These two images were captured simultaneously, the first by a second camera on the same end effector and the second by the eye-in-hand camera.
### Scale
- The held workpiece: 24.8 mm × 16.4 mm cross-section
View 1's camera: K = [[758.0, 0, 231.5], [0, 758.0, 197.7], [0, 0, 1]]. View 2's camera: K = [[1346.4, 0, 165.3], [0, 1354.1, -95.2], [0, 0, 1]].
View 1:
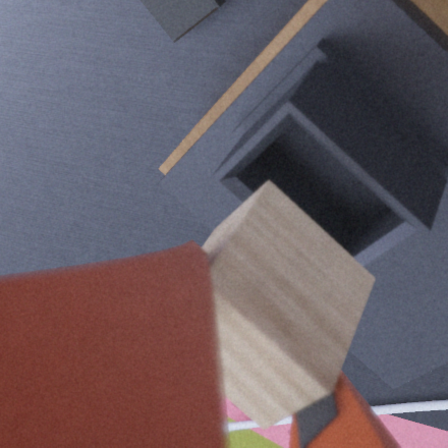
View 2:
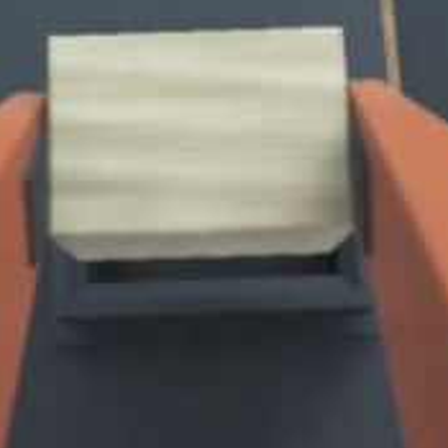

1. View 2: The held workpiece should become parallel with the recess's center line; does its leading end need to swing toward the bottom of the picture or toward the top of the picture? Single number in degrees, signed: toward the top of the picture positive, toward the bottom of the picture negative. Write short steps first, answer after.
Leading end at [201, 173]
20 mm back along its center line: [199, 143]
If it were straight, that would be at [194, 133]
The difference has a component of 9.6 px toward the bottom of the picture
At about 11.43 px/mm, that's 9.6 / 11.43 = 0.8 mm
Its tail end leans asin(0.8 / 20) = 2° that way, so its leading end points toward the top of the picture
Answer: -2

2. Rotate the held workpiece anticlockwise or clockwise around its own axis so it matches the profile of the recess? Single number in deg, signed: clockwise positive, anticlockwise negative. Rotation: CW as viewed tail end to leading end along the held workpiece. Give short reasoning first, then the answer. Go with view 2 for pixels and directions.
Across its leading end, its midline runs from [79, 176] to [323, 169]
Matched to the recess, that would run from [79, 177] to [323, 168]
So it's rolled about 0°
Answer: 0

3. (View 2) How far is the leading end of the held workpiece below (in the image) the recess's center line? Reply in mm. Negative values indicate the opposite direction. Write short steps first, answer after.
Leading end at [201, 173], recess at [208, 187]
Gap along the axis ≈ 15.2 mm
Pushed straight in, it lands at [204, 196]
Its miss has a component of 9.3 px toward the bottom of the picture
Scale that way ≈ 9.05 px/mm
Offset = 9.3 / 9.05 = 1.0 mm
Answer: 1.0

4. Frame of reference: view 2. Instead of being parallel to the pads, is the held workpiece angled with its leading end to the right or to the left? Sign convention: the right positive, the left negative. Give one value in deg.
-1

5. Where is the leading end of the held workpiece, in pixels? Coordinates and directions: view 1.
[293, 252]

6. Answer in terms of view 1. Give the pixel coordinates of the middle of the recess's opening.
[314, 204]

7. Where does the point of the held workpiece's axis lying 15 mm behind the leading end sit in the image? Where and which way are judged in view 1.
[263, 306]

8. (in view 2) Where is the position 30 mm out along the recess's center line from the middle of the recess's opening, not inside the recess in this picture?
[201, 133]

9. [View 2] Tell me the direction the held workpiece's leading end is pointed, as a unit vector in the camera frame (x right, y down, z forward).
[0.03, 0.32, 0.95]

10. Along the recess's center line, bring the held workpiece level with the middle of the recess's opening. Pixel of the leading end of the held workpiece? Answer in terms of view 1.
[319, 203]

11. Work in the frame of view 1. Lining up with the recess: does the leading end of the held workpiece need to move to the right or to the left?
Left

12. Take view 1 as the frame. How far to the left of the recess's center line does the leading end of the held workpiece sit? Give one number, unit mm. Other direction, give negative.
-0.7
